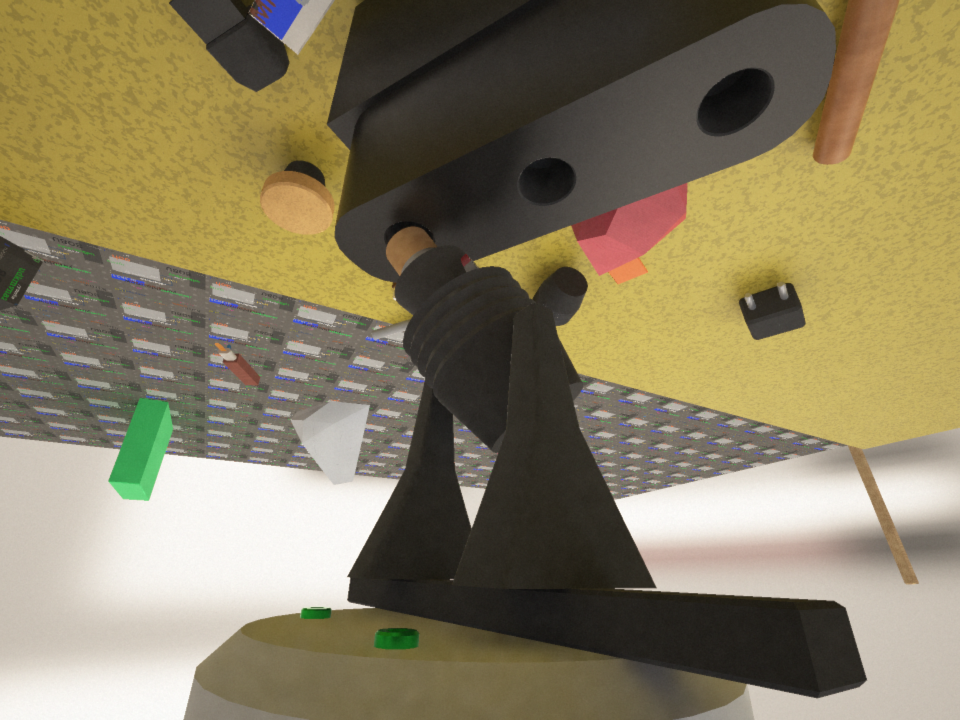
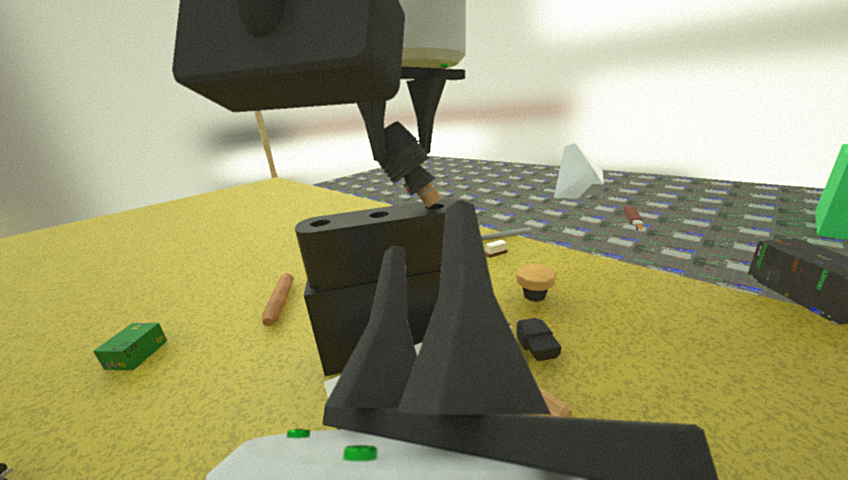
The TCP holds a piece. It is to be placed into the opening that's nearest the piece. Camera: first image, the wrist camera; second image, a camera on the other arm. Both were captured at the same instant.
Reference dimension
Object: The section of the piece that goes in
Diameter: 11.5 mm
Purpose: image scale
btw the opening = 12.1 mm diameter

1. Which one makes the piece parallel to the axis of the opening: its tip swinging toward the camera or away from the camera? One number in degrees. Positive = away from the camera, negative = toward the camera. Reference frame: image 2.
11.3
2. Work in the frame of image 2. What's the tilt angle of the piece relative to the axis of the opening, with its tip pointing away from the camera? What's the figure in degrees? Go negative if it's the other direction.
-11.3
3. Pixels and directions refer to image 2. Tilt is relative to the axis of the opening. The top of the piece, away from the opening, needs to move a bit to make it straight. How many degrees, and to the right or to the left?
31.5° to the right
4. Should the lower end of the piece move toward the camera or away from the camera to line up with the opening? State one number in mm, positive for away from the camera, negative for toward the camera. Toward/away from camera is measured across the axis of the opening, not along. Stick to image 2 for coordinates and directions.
1.7
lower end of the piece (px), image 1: (406, 245)
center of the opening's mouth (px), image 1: (409, 240)
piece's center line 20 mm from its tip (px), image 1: (449, 301)
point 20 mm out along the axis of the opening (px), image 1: (404, 305)
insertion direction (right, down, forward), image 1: [-0.01, -0.88, 0.47]
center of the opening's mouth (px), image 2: (434, 206)
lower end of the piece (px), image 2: (434, 202)
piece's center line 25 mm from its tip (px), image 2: (411, 170)
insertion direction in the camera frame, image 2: [0.08, 0.91, 0.40]
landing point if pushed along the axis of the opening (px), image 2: (434, 207)
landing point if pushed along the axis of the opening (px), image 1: (407, 235)
